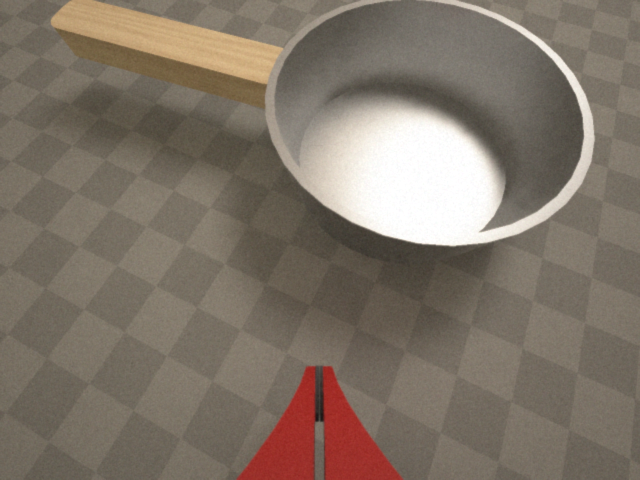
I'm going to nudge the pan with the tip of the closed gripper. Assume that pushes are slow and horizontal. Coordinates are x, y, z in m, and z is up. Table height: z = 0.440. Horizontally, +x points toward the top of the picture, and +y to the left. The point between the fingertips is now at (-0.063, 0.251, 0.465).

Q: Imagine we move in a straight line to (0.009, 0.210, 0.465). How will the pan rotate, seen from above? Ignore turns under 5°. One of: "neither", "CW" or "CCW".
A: CCW
